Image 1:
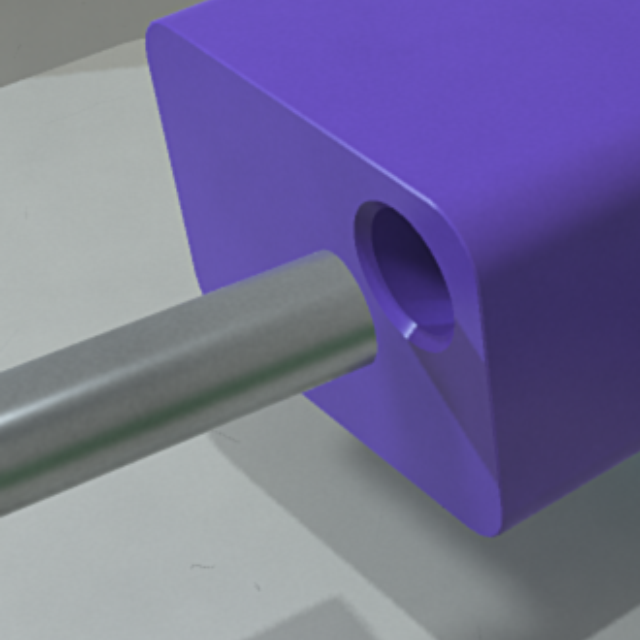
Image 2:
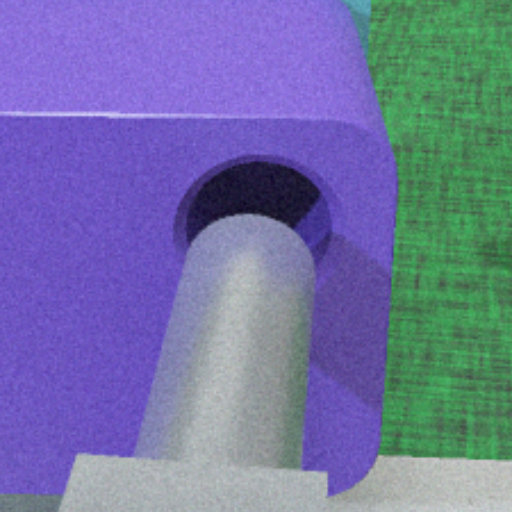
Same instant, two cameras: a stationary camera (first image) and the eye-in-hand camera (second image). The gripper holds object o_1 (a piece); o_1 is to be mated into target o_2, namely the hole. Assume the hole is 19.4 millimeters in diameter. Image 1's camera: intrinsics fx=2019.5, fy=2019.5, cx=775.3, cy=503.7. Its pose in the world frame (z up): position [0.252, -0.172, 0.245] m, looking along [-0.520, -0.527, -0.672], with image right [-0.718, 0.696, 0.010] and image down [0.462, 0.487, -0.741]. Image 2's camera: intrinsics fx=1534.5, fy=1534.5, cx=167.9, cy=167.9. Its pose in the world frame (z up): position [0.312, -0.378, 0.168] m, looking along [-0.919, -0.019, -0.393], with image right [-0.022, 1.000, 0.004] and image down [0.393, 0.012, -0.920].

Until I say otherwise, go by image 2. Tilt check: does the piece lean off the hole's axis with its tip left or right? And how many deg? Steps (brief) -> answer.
Tip at (249, 274)
30 mm back along its center line: (228, 395)
If it were straight, that would be at (256, 401)
The difference has a component of 27.5 px left
At about 9.22 px/mm, that's 27.5 / 9.22 = 3.0 mm
Its back end leans asin(3.0 / 30) = 6° that way, so its tip points right
=> Right, 6°

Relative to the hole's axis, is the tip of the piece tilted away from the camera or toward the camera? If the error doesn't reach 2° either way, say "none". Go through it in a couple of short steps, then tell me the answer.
If it were straight, the piece would be seen about 27° from end-on
It's seen about 26° from end-on
Its back end leans 27 - 26 = 1° toward the camera, so its tip points away from the camera
=> none

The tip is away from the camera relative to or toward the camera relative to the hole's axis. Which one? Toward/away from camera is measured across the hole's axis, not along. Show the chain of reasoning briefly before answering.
Image 2: tip at (249, 274), hole at (259, 234)
Image 1: tip at (345, 307), hole at (403, 277)
Let g be the gap along the axis, d the offset away from image 2's camera, and s the offset to the right in image 2
s ≈ -1.6 mm
In image 2 it looks 5.0 mm out along the axis: 0.43 g + 0.9 d + 0.01 s = 5.0
In image 1 it looks 8.9 mm out along the axis: 0.9 g + 0.25 d - 0.35 s = 8.9
Solving: g = 8.9 mm, d = 1.3 mm
=> Away
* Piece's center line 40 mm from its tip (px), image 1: (66, 418)
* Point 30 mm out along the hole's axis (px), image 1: (215, 370)
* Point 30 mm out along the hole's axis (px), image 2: (267, 348)
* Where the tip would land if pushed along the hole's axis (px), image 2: (247, 244)
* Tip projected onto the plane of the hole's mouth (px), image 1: (398, 281)

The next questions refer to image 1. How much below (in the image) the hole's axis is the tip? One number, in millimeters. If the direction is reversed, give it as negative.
0.2
